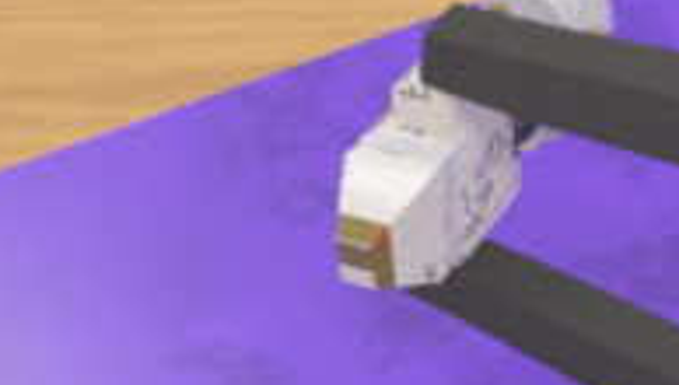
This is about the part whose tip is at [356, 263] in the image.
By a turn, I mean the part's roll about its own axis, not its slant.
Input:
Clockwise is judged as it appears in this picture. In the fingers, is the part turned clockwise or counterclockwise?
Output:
Counterclockwise

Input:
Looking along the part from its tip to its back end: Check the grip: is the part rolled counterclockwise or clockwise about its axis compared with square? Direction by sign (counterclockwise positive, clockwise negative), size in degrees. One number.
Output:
+9.1

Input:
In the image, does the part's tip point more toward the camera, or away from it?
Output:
Toward

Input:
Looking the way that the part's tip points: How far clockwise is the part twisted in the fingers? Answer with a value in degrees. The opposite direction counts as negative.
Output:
+9.1
